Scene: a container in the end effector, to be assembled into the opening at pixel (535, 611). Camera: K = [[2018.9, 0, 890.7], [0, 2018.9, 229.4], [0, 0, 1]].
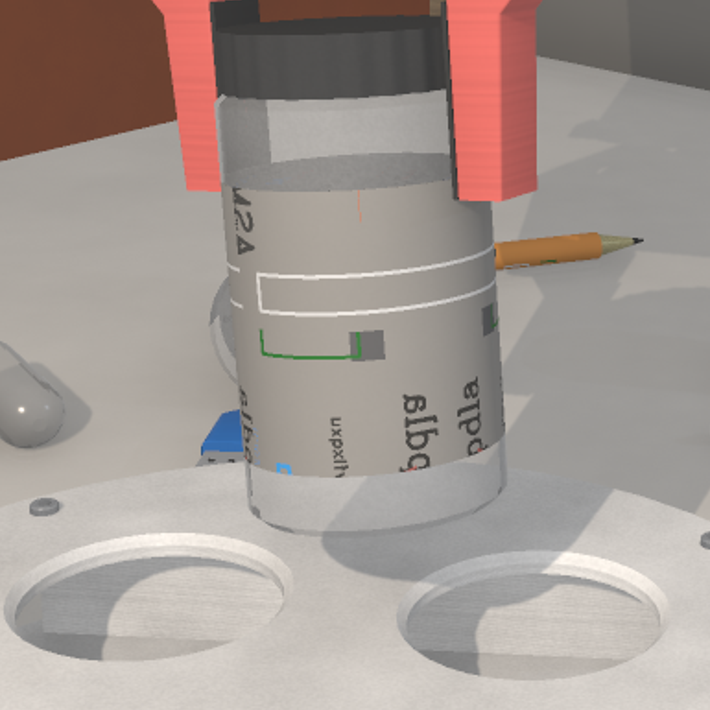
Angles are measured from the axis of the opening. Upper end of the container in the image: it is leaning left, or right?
left
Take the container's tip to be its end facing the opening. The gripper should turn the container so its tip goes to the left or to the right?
So the tip goes to the left.
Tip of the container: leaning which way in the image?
Right
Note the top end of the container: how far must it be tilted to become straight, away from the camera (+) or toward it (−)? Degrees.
-8°
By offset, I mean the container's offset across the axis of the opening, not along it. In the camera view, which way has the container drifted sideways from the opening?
To the left
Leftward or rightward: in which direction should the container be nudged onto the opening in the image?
Rightward
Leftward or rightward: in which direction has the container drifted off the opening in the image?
Leftward
